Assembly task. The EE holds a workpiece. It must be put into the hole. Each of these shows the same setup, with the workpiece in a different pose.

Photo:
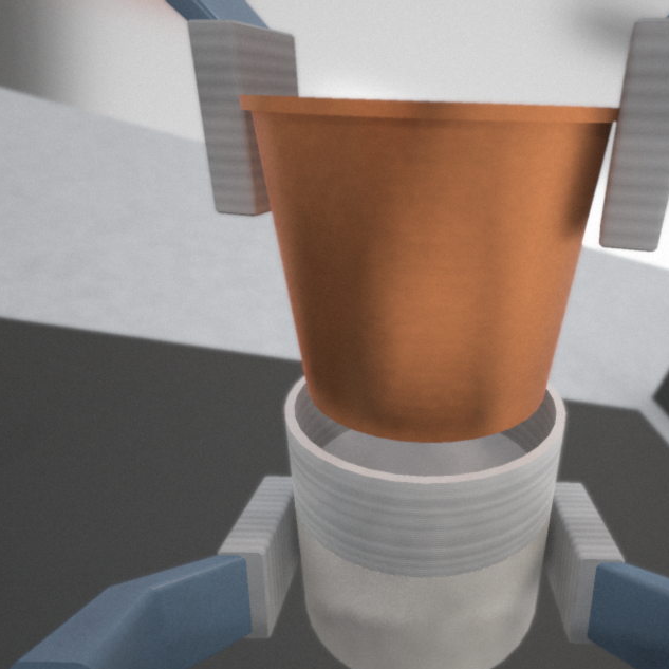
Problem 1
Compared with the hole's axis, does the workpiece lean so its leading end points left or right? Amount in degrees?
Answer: 0°
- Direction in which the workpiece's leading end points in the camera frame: [-0.03, 0.89, 0.46]

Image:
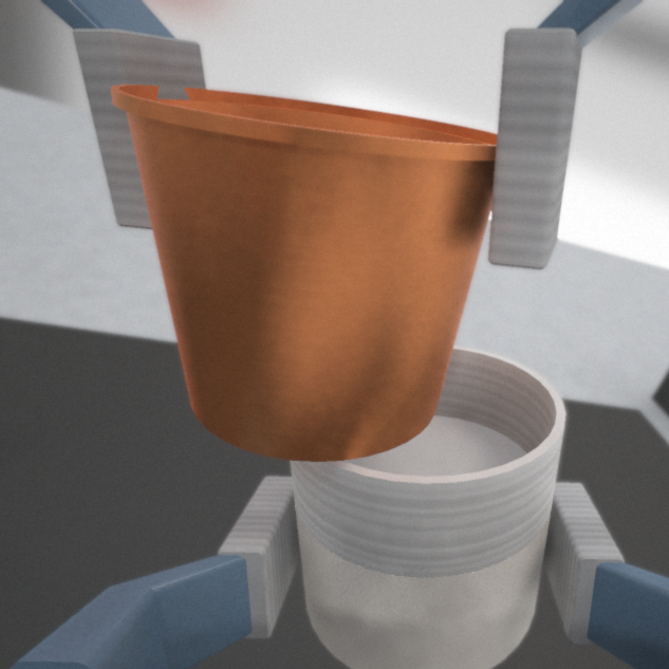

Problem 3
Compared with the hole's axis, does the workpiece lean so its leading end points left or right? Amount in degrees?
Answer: Left, 6°
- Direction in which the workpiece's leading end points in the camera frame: [-0.13, 0.87, 0.47]

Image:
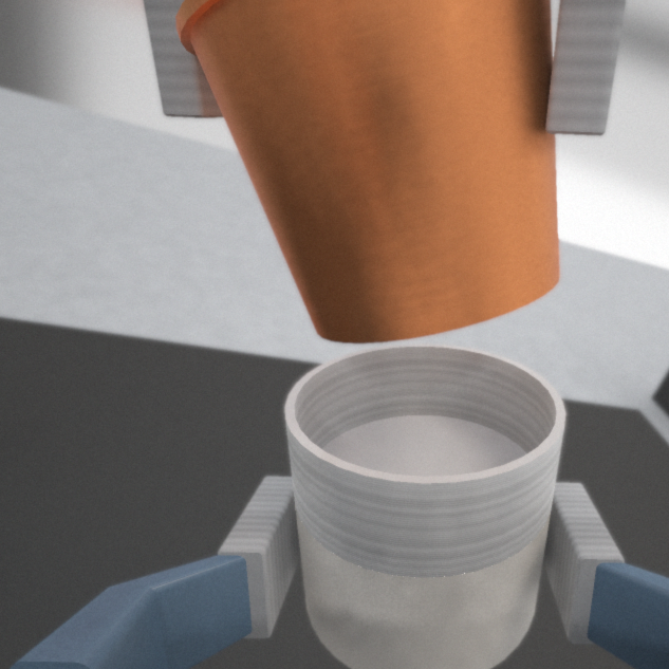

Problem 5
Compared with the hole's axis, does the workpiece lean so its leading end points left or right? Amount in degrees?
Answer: Right, 14°
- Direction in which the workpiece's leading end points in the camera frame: [0.22, 0.90, 0.37]

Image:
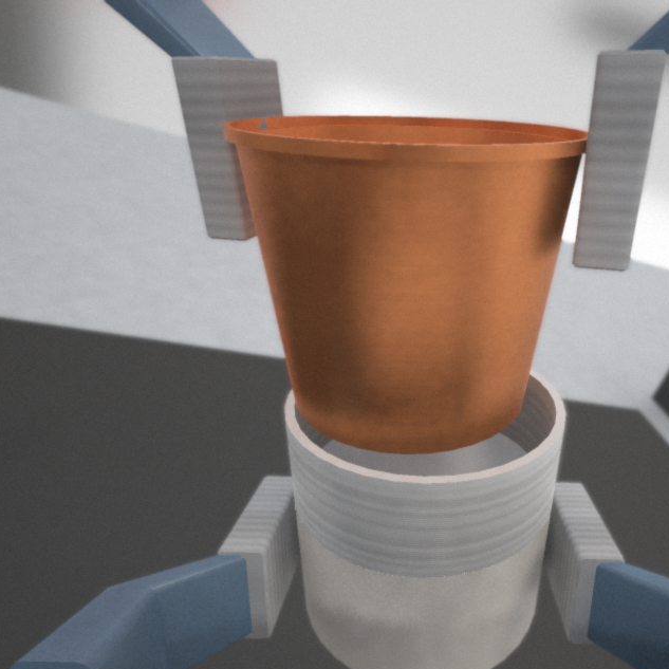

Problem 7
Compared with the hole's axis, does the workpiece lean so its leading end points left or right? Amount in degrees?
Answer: 0°
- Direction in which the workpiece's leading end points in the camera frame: [-0.03, 0.88, 0.48]

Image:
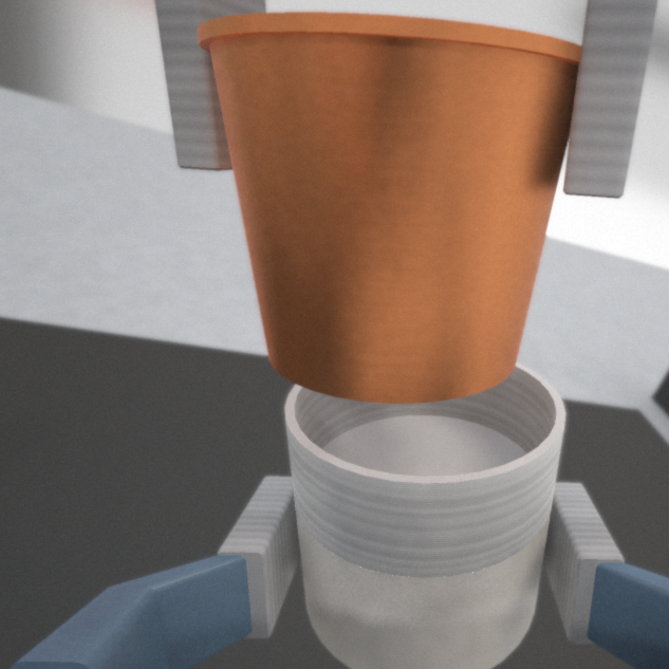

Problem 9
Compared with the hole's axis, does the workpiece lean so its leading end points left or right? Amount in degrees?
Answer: Left, 2°
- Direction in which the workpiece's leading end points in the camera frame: [-0.05, 0.91, 0.41]

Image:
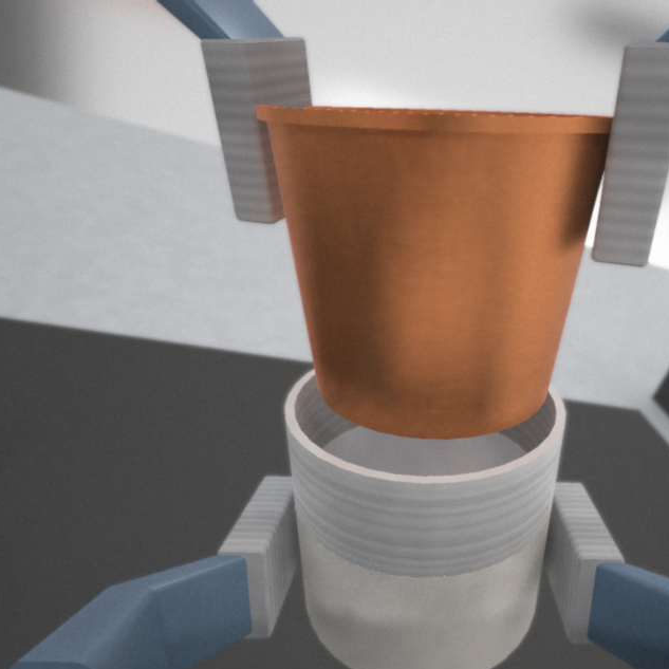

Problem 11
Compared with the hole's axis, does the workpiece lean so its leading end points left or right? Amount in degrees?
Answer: 0°
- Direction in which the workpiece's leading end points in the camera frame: [-0.03, 0.89, 0.46]

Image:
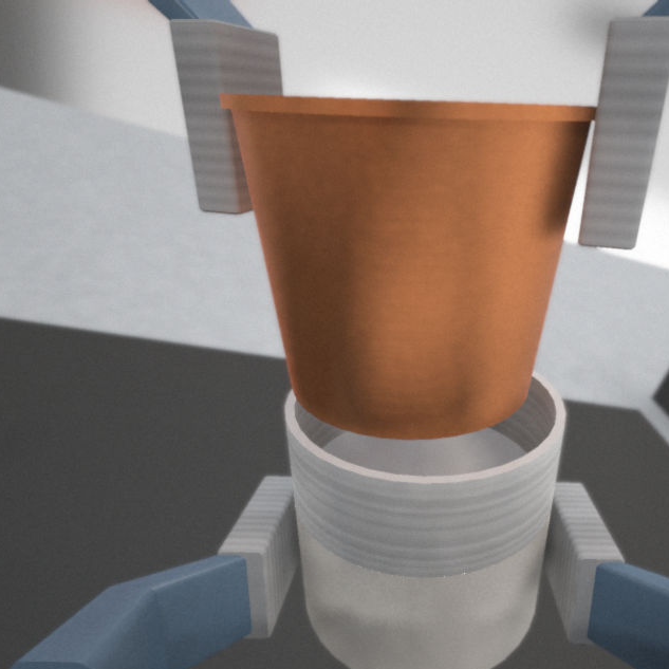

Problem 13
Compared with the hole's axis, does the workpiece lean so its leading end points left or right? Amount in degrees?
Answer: 0°
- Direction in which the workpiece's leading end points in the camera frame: [-0.03, 0.89, 0.46]

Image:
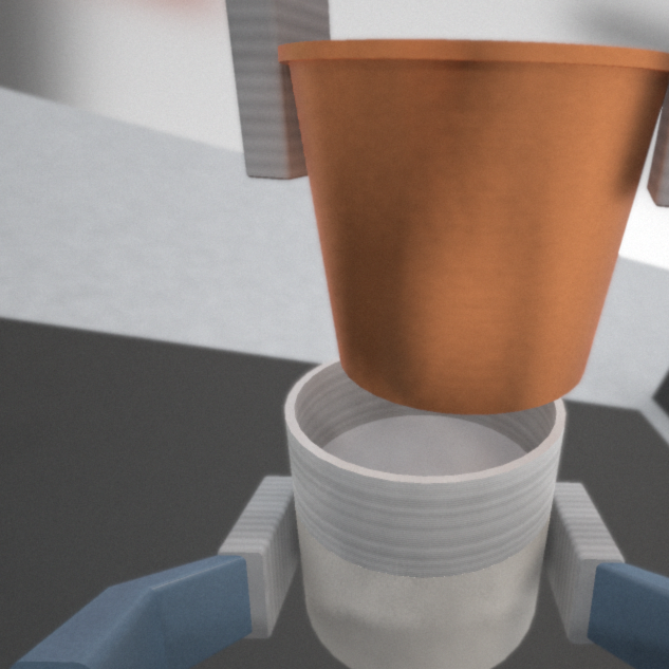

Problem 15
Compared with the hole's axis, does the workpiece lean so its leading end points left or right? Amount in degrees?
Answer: 0°
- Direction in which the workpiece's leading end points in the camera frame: [-0.03, 0.88, 0.47]
